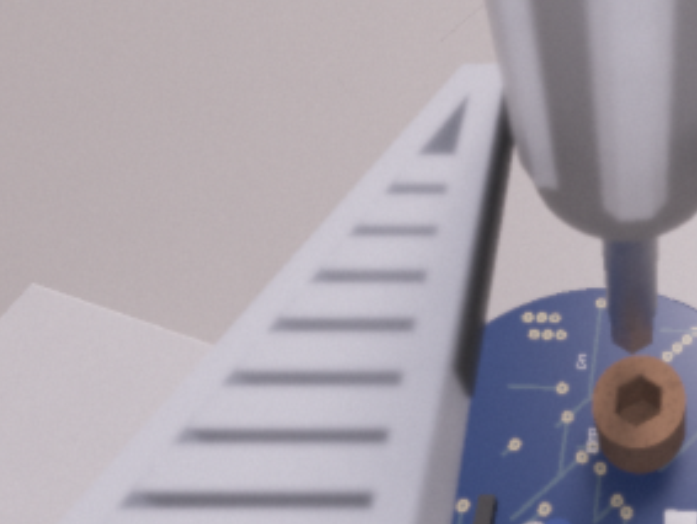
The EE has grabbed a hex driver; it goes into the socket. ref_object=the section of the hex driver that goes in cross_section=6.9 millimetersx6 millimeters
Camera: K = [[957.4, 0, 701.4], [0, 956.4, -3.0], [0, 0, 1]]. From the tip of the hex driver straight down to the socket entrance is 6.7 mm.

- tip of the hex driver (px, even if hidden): (632, 331)
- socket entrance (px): (638, 399)
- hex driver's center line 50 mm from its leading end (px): (628, 170)
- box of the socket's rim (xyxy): [615, 376, 661, 424]
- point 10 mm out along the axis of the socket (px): (635, 368)
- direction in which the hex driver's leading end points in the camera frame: [-0.05, 0.62, 0.78]
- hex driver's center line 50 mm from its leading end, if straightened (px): (610, 112)
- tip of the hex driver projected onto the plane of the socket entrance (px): (635, 353)
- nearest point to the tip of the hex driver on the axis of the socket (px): (636, 378)

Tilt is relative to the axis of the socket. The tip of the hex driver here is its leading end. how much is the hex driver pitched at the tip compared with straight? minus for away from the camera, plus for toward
-9°

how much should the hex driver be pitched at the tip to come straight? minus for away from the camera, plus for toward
+9°

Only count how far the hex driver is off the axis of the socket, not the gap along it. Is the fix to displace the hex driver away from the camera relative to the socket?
No

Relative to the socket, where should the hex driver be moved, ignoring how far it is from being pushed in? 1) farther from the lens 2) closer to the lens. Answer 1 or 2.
2

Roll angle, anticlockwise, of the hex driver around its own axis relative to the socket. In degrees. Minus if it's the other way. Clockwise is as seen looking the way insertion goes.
2

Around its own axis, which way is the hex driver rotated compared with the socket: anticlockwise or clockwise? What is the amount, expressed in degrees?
anticlockwise, 2°

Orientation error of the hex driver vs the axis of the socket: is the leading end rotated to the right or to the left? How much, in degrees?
left, 1°
